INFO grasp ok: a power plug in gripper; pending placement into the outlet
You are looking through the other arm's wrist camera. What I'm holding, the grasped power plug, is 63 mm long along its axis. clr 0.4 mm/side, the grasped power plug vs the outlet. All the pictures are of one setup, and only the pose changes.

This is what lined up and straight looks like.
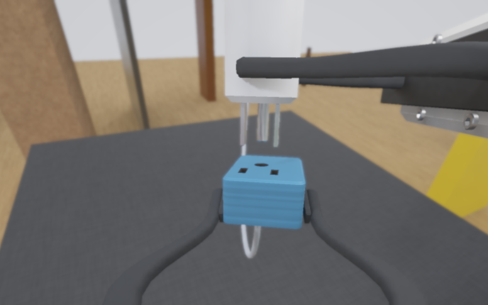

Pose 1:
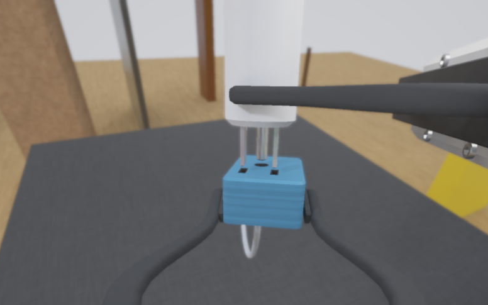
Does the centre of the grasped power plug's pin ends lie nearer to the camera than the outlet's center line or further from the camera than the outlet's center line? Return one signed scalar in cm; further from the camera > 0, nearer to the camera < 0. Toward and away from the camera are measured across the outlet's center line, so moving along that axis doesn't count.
0.00
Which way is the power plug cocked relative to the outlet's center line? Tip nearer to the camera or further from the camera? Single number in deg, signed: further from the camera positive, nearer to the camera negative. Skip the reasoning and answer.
0
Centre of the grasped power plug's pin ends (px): (260, 162)
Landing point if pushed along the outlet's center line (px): (260, 168)
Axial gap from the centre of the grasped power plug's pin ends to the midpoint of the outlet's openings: 0.24 cm

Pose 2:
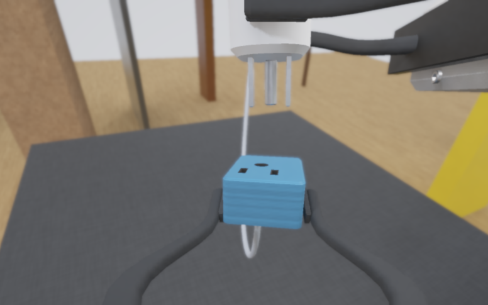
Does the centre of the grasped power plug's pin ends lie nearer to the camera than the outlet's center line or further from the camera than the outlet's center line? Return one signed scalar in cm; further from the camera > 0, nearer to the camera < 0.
-0.48
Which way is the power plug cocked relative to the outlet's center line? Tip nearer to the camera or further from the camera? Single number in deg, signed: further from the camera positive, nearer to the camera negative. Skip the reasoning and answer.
+1
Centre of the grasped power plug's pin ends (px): (270, 105)
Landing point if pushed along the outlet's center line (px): (267, 171)
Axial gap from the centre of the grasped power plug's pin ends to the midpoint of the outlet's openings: 2.54 cm

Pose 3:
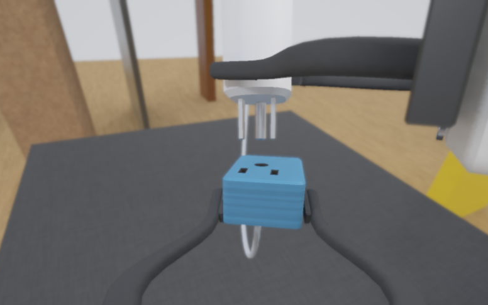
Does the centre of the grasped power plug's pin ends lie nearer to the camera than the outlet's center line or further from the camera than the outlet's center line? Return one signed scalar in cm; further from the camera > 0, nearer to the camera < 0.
+0.51
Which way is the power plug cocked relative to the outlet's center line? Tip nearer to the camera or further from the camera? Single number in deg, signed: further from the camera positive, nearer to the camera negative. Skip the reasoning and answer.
-9
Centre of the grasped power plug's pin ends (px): (259, 139)
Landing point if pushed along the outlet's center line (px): (258, 165)
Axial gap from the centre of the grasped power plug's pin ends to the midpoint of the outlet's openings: 1.12 cm

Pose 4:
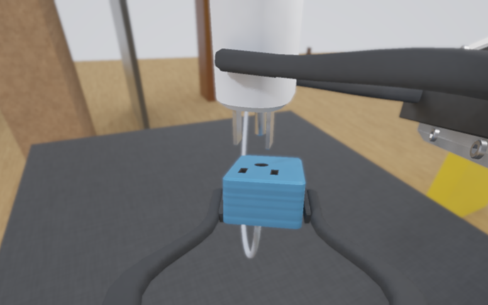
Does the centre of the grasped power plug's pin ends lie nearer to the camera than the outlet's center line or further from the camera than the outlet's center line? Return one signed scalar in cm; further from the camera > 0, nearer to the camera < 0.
+0.01
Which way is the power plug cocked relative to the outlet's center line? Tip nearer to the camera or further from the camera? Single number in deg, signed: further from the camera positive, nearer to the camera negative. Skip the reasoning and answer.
+15
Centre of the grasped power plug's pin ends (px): (256, 139)
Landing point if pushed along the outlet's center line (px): (255, 167)
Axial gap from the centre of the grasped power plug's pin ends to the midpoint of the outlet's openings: 1.20 cm

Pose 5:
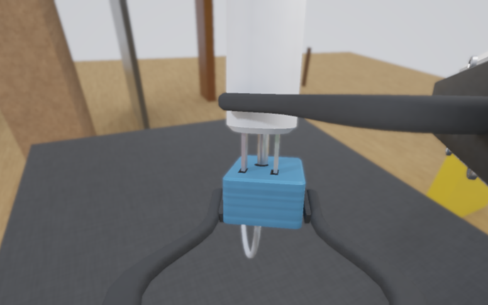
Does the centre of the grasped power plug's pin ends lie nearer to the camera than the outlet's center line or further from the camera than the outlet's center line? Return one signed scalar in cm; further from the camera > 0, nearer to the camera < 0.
-0.01
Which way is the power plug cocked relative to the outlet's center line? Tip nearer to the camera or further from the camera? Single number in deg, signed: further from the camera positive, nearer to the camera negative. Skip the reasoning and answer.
0
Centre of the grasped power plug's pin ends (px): (261, 167)
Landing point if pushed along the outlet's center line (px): (261, 168)
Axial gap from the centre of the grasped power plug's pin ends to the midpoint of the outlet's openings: 0.02 cm

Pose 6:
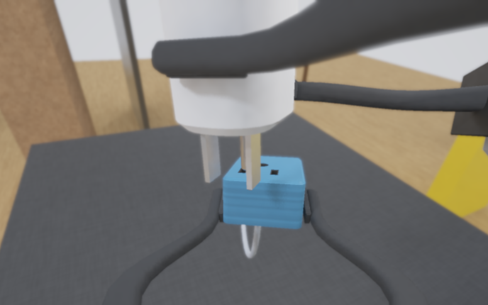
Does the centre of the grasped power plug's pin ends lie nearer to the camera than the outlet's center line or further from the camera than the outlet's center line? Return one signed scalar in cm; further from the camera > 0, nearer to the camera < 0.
-3.34
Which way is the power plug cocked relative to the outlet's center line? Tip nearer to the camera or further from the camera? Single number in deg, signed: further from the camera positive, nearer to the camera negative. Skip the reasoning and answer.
+7
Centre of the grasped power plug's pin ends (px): (240, 175)
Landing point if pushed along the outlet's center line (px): (240, 195)
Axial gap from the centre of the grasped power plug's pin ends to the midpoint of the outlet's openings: 0.63 cm

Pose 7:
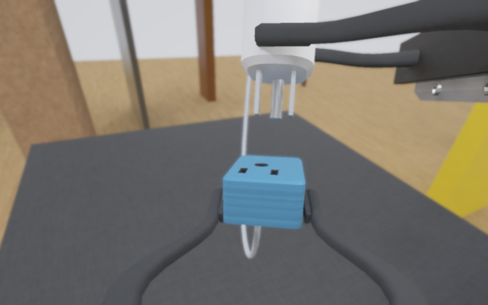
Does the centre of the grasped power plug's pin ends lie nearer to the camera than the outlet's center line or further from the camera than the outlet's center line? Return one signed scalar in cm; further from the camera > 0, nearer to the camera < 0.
-0.02
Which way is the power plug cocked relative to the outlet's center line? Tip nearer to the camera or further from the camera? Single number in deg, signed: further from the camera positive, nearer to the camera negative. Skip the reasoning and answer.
-11
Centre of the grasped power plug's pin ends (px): (274, 118)
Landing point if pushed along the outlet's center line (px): (272, 168)
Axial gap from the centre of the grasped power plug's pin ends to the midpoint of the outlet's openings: 2.06 cm
